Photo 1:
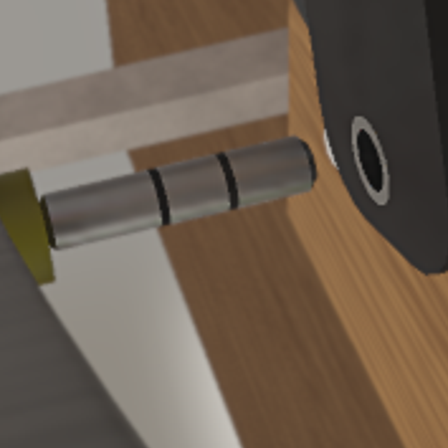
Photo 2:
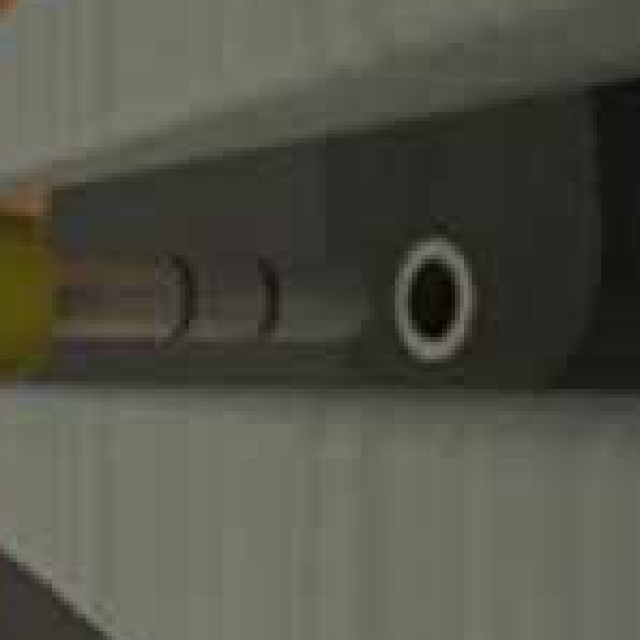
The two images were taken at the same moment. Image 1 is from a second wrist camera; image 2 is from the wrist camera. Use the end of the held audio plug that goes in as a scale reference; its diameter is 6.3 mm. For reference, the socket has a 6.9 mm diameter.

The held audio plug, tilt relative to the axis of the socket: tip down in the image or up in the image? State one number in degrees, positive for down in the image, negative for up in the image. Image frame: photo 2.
0
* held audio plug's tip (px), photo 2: (353, 300)
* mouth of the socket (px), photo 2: (433, 300)
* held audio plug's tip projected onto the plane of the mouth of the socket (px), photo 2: (412, 301)
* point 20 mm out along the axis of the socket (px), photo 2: (217, 297)
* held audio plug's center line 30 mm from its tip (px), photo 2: (20, 296)
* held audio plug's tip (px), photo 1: (309, 161)
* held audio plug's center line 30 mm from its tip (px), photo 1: (41, 224)

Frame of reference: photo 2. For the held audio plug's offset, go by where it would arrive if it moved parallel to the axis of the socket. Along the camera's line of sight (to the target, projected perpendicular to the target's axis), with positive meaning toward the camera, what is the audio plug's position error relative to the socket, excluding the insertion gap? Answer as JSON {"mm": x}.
{"mm": -2.8}

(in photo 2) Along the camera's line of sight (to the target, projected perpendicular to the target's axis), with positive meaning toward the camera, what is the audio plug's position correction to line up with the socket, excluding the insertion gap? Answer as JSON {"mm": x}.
{"mm": 2.8}
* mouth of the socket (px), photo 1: (370, 160)
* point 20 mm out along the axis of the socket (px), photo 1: (188, 203)
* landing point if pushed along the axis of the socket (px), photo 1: (360, 149)

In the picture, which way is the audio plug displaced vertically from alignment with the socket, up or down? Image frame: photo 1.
Up

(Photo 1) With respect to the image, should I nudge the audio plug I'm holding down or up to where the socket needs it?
down
